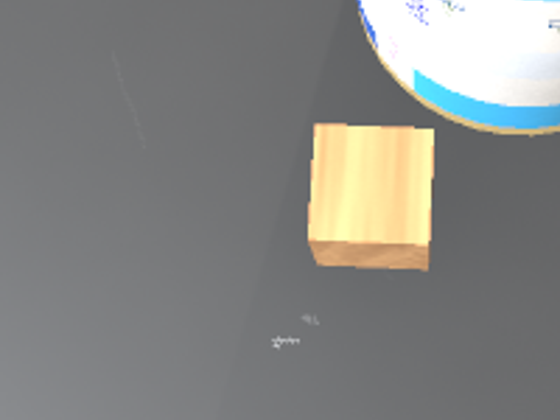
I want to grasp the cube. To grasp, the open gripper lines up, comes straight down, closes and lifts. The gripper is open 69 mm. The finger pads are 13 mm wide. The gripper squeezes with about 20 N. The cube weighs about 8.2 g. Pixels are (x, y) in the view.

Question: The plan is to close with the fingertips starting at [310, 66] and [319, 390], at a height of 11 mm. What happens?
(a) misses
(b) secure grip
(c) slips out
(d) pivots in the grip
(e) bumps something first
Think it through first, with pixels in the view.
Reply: Way in: clear.
The fingers overlap it by 12 mm from their tips.
Width at the pads: 23 mm
Once gripped, the pads press on it head-on.
Weight: about 8.2 g
Center of mass: [373, 199], 10 mm horizontally from the middle of where it's gripped
The pads can hold that.
Answer: b
